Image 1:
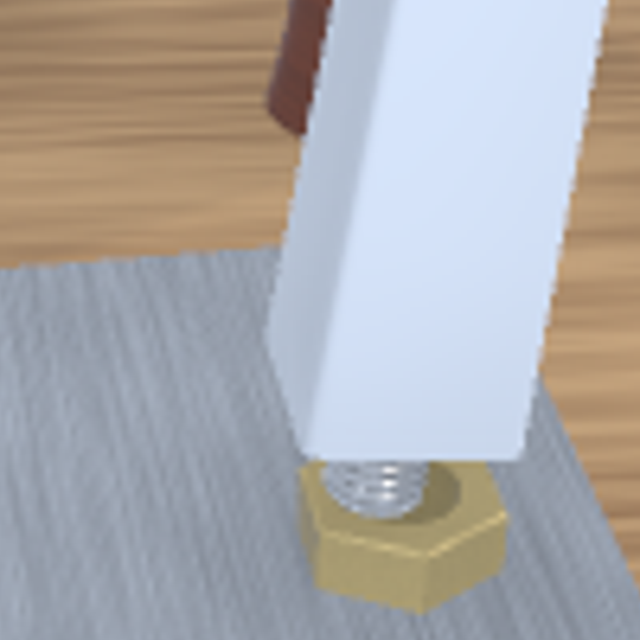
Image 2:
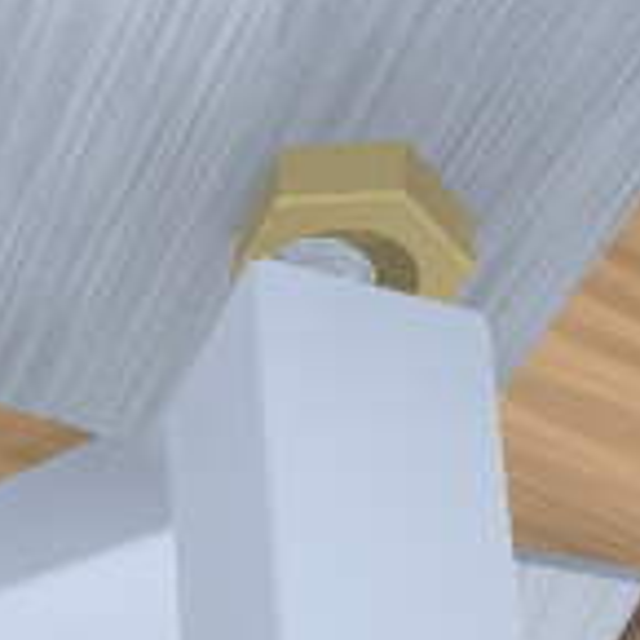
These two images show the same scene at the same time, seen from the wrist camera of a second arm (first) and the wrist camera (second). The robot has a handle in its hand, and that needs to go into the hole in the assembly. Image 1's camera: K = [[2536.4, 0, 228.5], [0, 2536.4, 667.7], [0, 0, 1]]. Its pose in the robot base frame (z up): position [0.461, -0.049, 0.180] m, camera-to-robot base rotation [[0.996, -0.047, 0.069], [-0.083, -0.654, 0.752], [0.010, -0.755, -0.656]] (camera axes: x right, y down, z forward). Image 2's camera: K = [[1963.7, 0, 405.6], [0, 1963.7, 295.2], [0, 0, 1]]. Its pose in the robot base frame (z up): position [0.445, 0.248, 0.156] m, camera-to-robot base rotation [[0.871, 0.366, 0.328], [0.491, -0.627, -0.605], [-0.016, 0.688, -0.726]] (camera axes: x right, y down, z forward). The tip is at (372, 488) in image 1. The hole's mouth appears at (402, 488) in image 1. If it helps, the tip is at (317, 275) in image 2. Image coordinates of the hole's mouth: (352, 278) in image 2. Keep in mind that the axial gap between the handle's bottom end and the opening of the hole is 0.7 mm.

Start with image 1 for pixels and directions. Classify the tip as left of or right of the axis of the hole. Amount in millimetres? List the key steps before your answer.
Tip at (372, 488), hole at (402, 488)
Gap along the axis ≈ 0.7 mm
Pushed straight in, it lands at (372, 494)
Its miss has a component of 29.9 px left
Scale that way ≈ 10.42 px/mm
Offset = 29.9 / 10.42 = 2.9 mm
Final answer: 2.9 mm left

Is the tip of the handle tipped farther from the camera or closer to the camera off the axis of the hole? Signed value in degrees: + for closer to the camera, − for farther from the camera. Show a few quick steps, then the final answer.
If it were straight, the handle would be seen about 53° from end-on
It's seen about 55° from end-on
Its rear end leans 55 - 53 = 2° farther from the camera, so its tip points closer to the camera
Final answer: 2

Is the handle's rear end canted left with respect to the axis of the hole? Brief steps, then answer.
Tip at (372, 488)
30 mm back along its center line: (425, 214)
If it were straight, that would be at (388, 215)
The difference has a component of 37.5 px right
At about 11.35 px/mm, that's 37.5 / 11.35 = 3.3 mm
Its rear end leans asin(3.3 / 30) = 6° that way, so its tip points left
Final answer: no
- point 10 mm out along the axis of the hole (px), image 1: (408, 402)
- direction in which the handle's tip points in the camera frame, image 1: [-0.12, 0.76, 0.63]
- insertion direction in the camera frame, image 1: [-0.01, 0.76, 0.66]
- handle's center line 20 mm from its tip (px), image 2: (332, 456)
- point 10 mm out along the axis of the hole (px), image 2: (348, 361)
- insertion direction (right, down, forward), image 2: [0.02, -0.69, 0.73]
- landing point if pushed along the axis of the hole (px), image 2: (317, 270)

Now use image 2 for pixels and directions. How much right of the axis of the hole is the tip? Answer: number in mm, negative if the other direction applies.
-3.1
